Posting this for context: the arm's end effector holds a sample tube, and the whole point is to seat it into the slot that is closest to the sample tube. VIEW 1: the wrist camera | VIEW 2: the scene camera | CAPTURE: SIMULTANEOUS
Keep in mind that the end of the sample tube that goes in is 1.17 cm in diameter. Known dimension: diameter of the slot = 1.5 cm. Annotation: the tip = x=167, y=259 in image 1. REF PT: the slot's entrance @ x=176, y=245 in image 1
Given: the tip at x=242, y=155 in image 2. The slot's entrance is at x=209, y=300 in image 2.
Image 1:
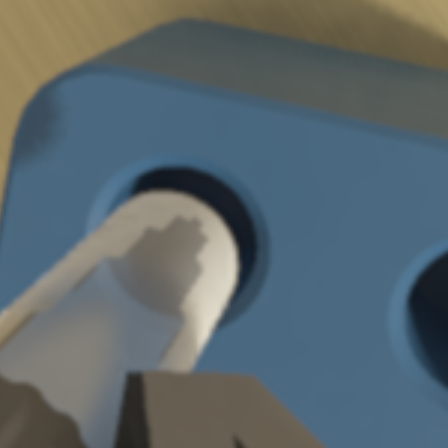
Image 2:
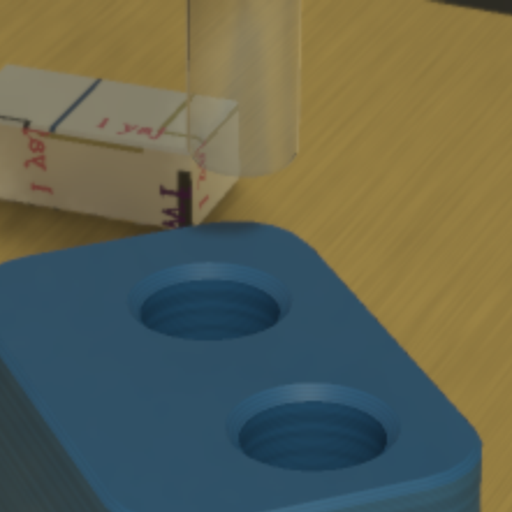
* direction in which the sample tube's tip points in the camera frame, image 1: [0.31, -0.06, 0.95]
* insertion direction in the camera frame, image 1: [0.31, -0.09, 0.95]
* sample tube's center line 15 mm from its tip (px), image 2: x=244, y=17
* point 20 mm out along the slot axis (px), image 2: x=205, y=126
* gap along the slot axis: 1.68 cm
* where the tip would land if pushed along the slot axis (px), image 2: x=245, y=301
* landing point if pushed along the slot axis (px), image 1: x=199, y=214

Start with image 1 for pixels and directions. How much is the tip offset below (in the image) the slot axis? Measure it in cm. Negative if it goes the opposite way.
-0.32

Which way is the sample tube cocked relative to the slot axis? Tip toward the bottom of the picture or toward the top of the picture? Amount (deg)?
down, 1.7 degrees

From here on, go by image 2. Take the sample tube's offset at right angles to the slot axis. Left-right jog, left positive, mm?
3.8 mm

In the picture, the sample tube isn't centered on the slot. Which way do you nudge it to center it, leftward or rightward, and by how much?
Leftward, 3.8 mm
